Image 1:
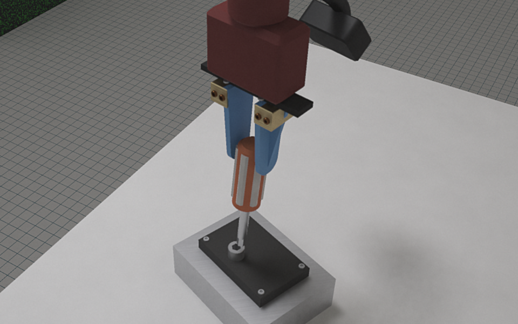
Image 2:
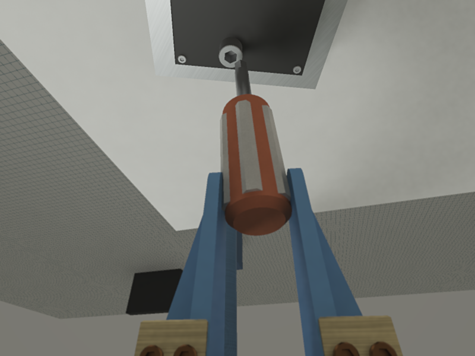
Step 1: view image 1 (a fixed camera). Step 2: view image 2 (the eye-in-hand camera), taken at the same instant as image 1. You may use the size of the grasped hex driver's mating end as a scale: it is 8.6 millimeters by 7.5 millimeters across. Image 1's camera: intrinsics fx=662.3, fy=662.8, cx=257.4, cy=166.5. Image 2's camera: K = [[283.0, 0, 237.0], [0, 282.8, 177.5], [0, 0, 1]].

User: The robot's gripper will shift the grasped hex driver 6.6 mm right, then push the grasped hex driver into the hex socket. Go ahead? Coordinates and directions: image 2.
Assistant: No. That move goes the wrong way. Swing the grasped hex driver's tail end 3° left and 3° away from the camera, pivoting on its leading end. Turn it 10° clockwise, as seen from its tail end. Shift the grasped hex driver 6.6 mm left. Then slide it straight in.
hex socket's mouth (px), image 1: (236, 247)
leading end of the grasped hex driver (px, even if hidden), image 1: (241, 243)
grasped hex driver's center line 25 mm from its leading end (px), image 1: (243, 224)
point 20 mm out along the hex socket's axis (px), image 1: (236, 232)
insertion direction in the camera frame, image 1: [-0.03, 0.76, 0.64]
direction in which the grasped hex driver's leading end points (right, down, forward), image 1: [-0.10, 0.76, 0.64]
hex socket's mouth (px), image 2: (230, 57)
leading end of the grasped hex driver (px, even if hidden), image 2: (240, 65)
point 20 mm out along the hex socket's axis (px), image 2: (230, 73)
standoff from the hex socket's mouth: 9.8 mm
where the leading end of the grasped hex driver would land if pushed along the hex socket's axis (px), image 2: (240, 57)
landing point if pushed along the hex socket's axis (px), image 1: (240, 250)
